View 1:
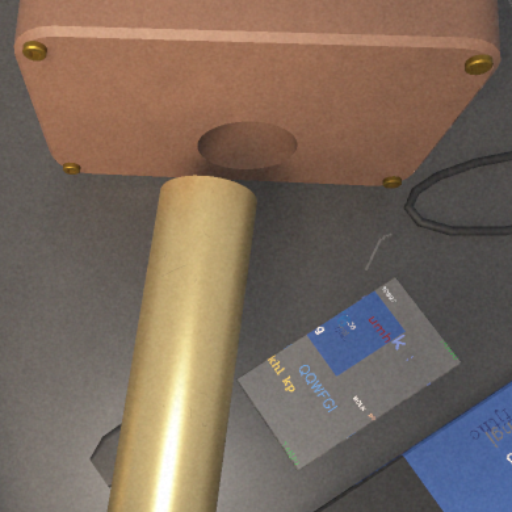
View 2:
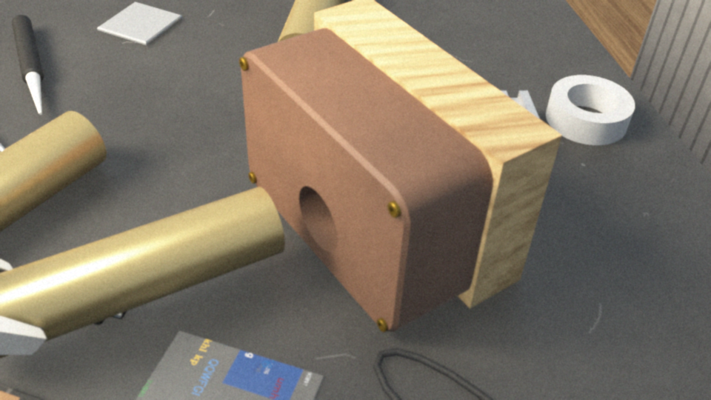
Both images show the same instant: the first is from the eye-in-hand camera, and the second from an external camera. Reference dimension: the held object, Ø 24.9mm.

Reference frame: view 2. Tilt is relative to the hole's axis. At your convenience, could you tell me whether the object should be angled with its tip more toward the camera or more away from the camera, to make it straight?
Away
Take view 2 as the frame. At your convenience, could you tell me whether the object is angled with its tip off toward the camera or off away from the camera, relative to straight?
Toward
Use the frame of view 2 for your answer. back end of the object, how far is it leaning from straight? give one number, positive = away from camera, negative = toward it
+3°
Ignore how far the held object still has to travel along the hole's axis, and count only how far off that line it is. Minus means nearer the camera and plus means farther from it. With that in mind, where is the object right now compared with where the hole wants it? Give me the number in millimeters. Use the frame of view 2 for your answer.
+6.3 mm
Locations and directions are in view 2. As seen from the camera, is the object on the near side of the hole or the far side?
far
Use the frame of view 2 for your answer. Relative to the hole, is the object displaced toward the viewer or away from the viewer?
Away from the viewer
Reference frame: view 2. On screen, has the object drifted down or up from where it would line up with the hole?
Up
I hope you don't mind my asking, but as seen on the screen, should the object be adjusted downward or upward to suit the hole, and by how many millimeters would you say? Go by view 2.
Downward, 6.7 mm
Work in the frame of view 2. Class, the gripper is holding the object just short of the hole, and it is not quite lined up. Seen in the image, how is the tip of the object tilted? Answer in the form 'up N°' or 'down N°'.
down 4°
